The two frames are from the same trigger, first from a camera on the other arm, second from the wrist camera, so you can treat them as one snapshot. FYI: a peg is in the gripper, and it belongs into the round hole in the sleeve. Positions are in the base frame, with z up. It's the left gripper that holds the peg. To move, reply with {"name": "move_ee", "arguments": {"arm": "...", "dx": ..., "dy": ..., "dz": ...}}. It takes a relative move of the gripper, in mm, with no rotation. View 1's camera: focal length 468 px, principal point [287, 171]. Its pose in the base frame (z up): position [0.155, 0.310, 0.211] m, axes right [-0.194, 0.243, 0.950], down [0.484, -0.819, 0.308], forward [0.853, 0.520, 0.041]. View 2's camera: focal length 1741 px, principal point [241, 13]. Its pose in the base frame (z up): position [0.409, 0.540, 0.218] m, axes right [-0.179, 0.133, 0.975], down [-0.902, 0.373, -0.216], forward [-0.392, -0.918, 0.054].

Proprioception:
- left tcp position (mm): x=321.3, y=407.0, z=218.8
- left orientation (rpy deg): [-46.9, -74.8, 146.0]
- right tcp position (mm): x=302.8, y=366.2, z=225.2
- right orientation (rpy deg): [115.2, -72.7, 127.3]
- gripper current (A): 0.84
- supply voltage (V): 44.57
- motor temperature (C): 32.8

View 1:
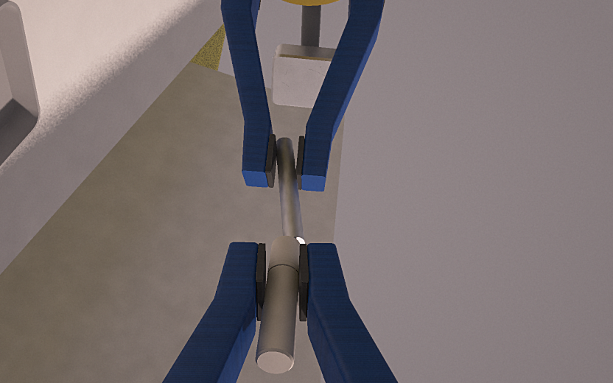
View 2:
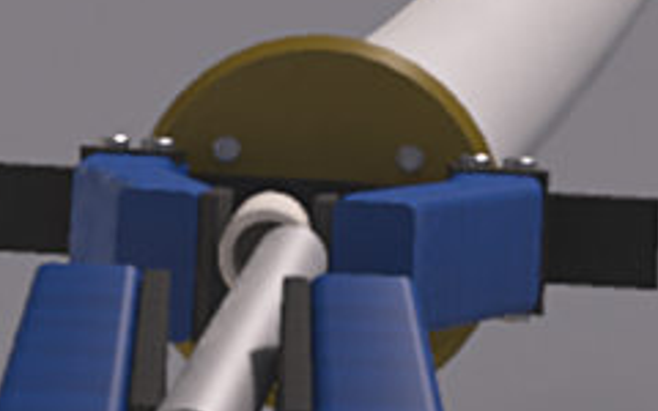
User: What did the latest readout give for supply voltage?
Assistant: 44.57 V
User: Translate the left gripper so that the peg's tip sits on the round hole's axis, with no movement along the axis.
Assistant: {"name": "move_ee", "arguments": {"arm": "left", "dx": 0.7, "dy": -0.5, "dz": -2.5}}
